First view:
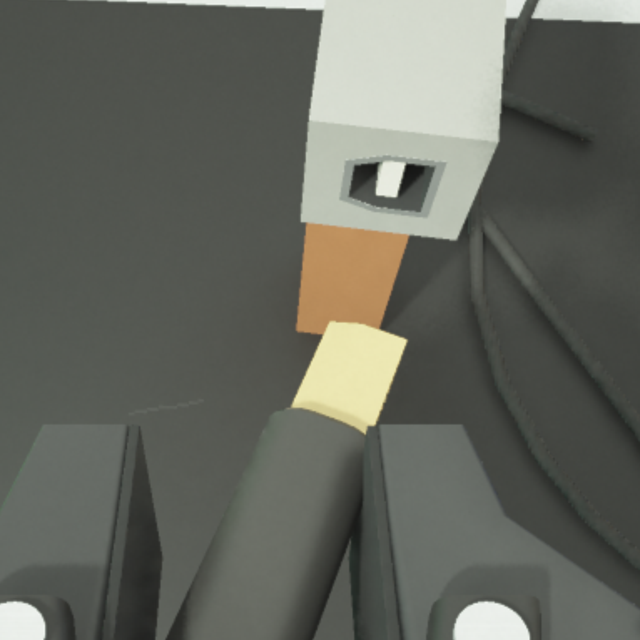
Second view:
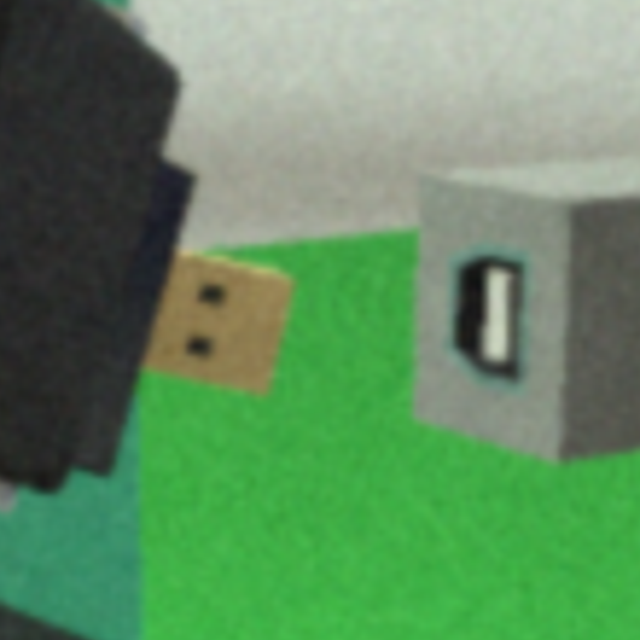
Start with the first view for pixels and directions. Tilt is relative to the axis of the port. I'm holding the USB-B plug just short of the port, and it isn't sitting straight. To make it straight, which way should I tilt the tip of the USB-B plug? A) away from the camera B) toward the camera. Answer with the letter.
B
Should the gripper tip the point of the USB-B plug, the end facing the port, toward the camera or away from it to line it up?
Toward the camera
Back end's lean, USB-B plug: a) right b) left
b
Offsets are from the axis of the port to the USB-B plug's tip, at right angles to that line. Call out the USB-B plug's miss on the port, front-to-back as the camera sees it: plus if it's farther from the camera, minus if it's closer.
-1 mm
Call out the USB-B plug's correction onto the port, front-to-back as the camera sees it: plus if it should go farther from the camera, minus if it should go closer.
+1 mm
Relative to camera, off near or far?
Near
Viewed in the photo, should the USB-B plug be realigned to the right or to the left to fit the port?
Right
